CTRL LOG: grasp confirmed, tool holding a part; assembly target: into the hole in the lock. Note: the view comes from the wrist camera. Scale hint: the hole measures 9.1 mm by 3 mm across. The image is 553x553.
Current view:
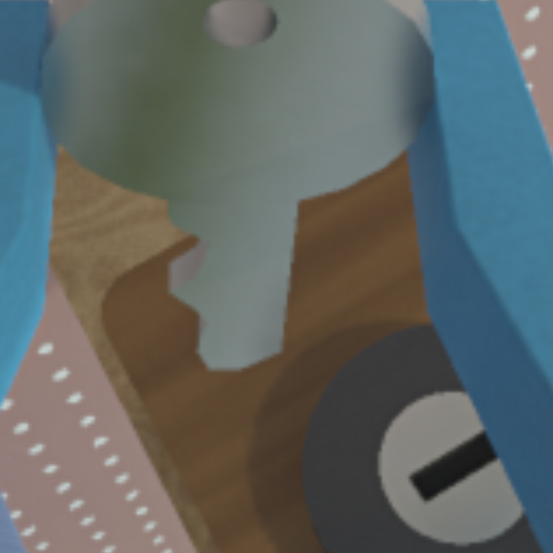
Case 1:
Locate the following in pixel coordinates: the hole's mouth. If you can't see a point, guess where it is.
(456, 465)
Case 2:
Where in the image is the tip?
(224, 354)
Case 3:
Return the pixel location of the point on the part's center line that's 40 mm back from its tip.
(237, 33)
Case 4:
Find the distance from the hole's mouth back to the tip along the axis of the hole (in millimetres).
28.0 mm
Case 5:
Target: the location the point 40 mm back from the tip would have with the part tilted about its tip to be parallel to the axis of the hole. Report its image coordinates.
(106, 66)
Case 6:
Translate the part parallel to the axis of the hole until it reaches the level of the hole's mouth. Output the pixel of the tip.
(271, 467)
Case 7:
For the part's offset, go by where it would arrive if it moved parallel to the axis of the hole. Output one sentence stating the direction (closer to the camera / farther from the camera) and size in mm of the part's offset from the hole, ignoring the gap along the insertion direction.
The part is 3.6 mm farther from the camera.
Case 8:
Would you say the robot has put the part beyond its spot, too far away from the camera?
Yes
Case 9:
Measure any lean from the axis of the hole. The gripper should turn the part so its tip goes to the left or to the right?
So the tip goes to the right.
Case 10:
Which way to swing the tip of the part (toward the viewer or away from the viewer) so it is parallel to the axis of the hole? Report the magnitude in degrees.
Away, 1°
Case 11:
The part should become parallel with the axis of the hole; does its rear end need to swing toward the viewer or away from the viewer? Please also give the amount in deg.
Toward, 1°
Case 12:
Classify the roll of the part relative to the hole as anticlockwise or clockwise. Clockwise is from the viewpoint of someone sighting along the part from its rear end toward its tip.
Clockwise
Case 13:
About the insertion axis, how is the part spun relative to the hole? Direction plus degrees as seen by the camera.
CW 27°
